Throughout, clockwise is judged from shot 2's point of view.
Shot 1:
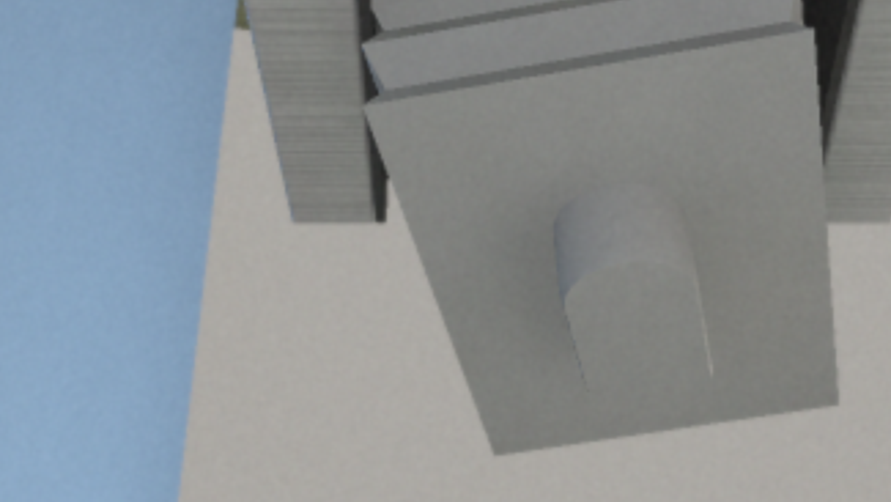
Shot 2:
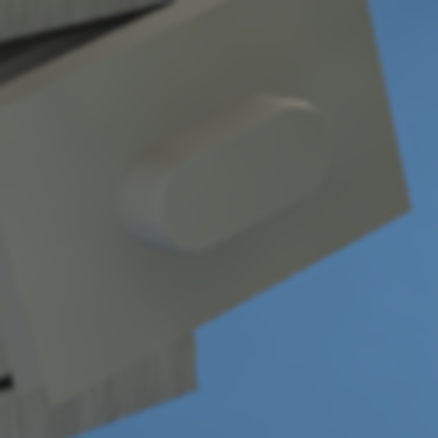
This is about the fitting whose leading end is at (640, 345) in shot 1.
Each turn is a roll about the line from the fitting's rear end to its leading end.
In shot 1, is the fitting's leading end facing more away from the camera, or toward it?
Toward

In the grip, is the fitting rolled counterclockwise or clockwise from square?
Counterclockwise
